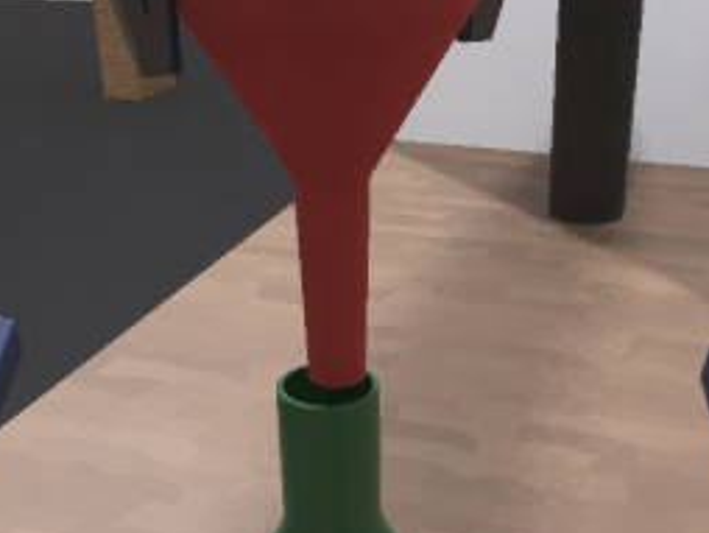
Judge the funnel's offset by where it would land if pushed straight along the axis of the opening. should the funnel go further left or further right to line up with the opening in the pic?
further left
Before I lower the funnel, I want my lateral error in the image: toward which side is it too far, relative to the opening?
The right.
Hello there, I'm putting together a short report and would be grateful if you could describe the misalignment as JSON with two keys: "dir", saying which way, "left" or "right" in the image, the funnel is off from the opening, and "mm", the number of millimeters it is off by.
{"dir": "right", "mm": 2.0}
